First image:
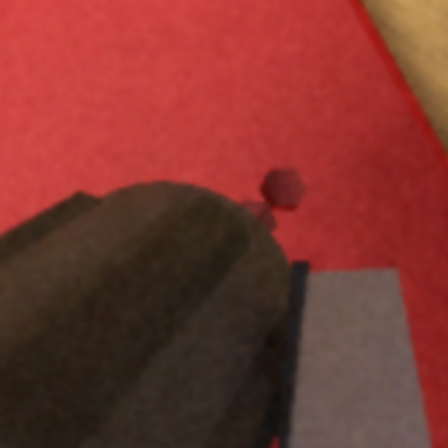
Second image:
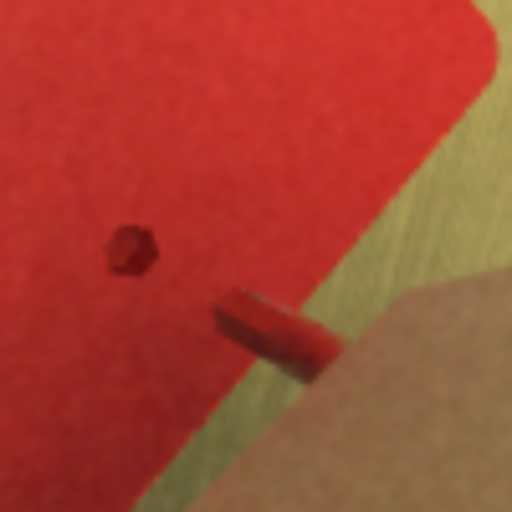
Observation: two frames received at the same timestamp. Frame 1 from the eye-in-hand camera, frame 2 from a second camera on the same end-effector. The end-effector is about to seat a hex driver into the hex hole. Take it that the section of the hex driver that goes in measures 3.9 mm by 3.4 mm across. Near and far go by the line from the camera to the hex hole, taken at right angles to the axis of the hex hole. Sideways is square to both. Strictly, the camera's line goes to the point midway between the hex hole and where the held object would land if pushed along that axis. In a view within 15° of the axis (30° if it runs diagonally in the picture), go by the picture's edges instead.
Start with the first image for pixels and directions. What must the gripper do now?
Roll the hex driver 8 degrees counterclockwise, as seen from its tail end. Then guide it straight in.
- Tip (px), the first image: (253, 221)
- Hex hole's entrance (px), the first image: (282, 189)
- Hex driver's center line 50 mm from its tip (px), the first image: (128, 359)
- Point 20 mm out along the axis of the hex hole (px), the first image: (254, 220)
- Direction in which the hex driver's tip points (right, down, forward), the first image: [0.05, -0.01, 1.00]
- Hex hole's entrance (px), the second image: (131, 251)
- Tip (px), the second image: (236, 311)
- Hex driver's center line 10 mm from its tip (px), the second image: (294, 343)
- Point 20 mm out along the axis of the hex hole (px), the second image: (226, 305)
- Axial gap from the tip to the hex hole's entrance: 21 mm
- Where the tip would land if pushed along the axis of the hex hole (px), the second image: (133, 252)
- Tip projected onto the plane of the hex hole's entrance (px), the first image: (284, 188)
